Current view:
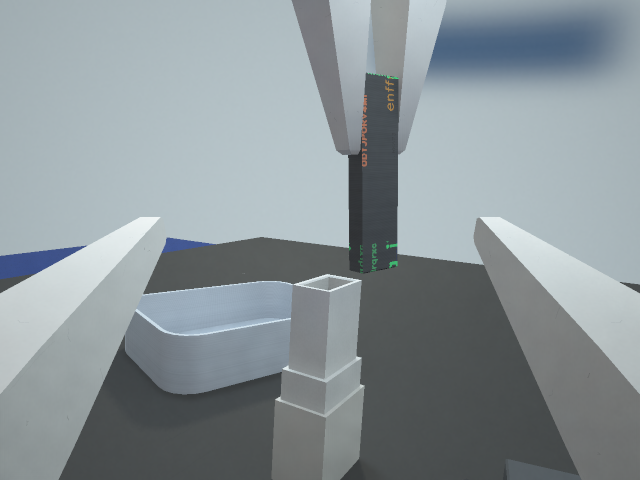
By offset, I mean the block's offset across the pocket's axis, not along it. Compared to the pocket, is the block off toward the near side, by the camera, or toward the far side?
Toward the near side, 11.1 mm.

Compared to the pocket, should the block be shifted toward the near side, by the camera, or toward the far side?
Toward the far side, 11.1 mm.

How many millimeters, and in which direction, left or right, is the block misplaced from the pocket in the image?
18.8 mm, right

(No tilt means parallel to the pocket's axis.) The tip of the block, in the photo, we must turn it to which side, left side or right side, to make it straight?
left
